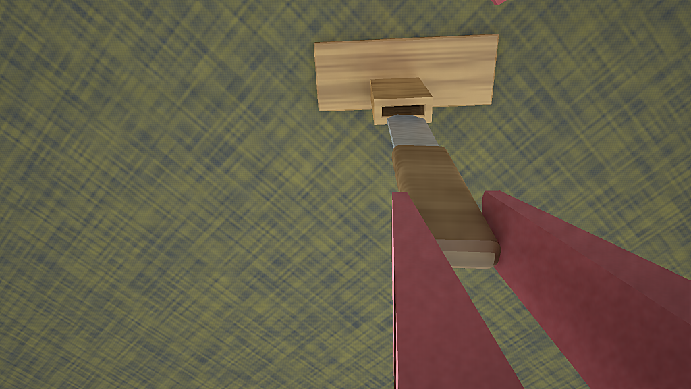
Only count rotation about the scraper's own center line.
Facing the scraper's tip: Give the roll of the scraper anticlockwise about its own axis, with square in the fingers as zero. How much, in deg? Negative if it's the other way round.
3

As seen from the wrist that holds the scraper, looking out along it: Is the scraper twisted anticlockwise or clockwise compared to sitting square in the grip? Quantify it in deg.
clockwise, 3°

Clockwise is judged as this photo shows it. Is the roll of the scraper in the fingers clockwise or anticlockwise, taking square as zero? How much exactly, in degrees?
clockwise, 3°
